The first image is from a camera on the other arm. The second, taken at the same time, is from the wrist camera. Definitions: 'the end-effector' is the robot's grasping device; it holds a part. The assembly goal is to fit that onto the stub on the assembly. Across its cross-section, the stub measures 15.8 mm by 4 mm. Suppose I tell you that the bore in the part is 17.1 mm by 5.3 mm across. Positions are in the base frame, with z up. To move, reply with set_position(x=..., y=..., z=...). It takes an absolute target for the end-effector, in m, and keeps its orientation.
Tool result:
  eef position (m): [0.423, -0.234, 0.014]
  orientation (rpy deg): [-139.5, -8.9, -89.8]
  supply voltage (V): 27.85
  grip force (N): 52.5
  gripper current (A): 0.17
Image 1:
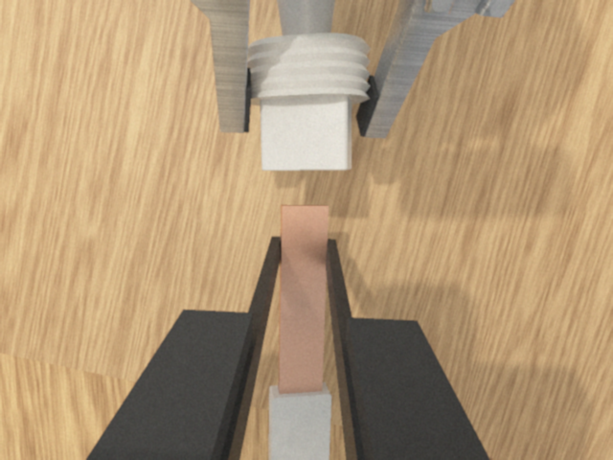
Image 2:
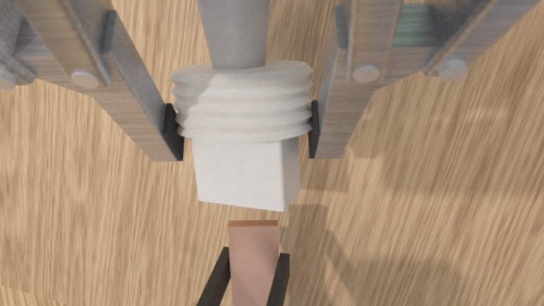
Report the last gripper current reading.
0.17 A
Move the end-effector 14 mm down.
set_position(x=0.423, y=-0.234, z=0.000)
